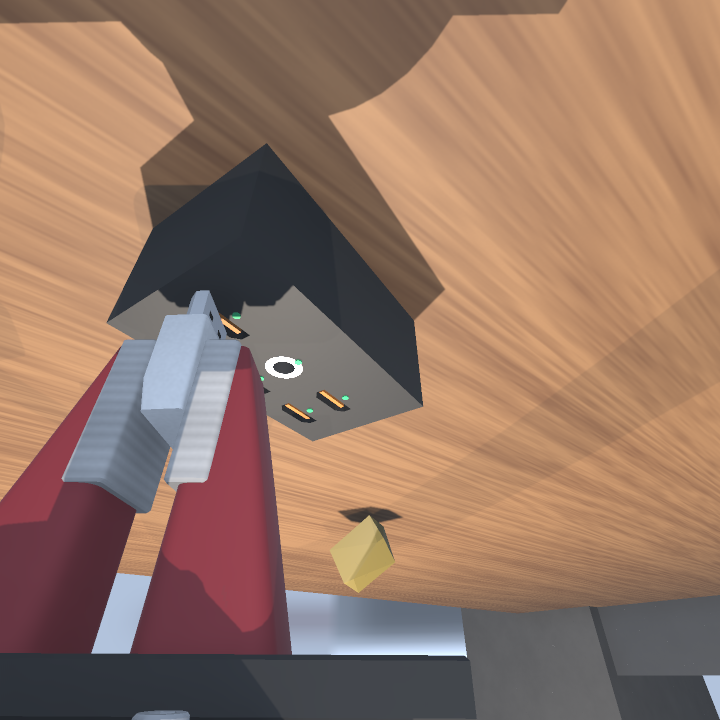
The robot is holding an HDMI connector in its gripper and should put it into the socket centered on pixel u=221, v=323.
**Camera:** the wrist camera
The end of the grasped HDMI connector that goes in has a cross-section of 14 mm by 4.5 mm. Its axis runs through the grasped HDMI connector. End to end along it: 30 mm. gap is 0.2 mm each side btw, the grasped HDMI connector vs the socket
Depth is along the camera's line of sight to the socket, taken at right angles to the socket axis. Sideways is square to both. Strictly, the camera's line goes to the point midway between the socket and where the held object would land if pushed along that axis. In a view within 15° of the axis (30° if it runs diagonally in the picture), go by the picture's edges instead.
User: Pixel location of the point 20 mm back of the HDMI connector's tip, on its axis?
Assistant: (189, 384)

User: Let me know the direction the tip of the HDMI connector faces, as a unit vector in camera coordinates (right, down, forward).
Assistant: [-0.05, -0.79, 0.62]

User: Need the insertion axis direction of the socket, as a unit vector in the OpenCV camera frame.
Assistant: [-0.01, -0.80, 0.60]

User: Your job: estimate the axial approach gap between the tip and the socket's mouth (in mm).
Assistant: 2.0 mm

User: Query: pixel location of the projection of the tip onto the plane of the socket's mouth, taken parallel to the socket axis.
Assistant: (210, 306)

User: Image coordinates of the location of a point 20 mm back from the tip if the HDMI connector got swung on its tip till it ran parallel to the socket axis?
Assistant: (187, 385)

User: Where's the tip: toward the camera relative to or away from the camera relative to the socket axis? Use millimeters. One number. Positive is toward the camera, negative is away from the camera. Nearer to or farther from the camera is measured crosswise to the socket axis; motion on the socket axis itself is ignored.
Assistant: 5.0

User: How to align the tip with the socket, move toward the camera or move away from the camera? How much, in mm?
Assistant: away, 5.0 mm

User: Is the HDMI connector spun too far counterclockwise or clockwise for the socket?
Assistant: Clockwise

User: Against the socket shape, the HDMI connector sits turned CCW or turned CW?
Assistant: CW

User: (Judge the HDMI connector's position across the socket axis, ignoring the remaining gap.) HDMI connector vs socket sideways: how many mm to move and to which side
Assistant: 3.3 mm, right

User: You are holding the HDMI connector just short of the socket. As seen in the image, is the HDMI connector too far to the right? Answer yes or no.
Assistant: No

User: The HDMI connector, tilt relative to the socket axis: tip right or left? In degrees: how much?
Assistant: left, 1 degree
